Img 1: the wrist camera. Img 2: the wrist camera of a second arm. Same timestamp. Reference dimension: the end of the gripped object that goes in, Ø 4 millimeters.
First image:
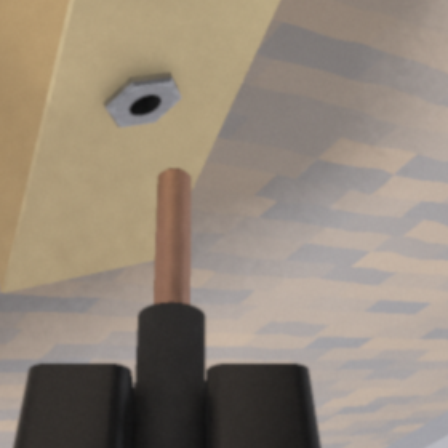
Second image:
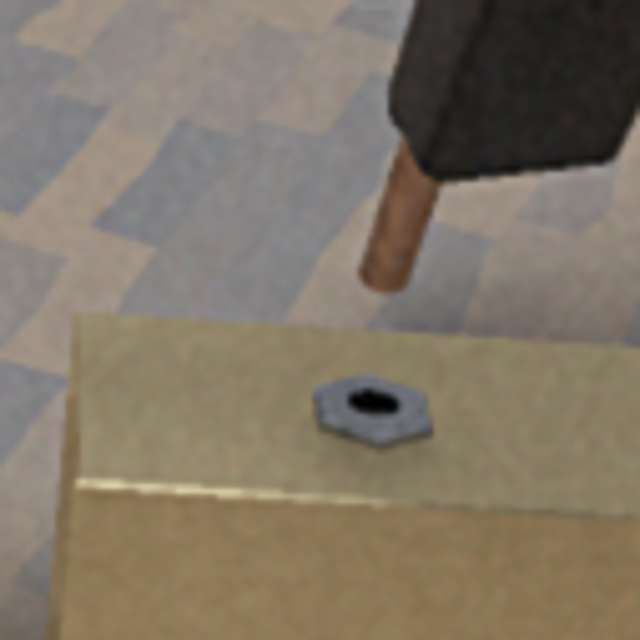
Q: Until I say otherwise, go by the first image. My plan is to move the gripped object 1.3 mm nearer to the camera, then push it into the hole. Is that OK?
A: No. That move goes the wrong way. Swing the gripped object's back end 20° to the right and 8° further from the camera, pivoting on its leading end. Move the gripped object 1.3 mm further from the camera. Then guide it straight in.

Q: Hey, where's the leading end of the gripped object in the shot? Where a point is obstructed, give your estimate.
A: (174, 174)

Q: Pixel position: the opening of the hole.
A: (145, 105)

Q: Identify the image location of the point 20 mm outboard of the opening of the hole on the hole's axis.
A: (202, 241)

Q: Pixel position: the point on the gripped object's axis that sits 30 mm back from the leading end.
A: (169, 432)

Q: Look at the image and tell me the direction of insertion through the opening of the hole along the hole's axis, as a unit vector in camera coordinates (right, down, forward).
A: [-0.36, -0.76, 0.55]

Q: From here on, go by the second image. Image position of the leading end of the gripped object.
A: (382, 279)

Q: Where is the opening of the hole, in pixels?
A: (374, 403)

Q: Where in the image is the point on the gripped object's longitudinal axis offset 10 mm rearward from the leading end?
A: (411, 190)

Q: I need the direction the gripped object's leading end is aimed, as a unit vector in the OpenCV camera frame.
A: [-0.07, 0.53, 0.84]

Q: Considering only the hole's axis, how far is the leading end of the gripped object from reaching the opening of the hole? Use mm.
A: 11.3 mm

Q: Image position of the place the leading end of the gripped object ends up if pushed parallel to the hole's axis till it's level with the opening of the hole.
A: (360, 405)

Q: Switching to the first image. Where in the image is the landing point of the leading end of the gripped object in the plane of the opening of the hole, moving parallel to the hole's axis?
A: (143, 99)

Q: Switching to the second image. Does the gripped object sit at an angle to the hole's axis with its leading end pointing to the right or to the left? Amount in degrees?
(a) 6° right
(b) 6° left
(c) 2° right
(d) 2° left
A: b

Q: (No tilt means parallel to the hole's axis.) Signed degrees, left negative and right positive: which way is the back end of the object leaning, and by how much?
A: +6°

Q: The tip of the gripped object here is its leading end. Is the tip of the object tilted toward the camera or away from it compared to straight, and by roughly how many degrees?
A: Away from the camera, 20°
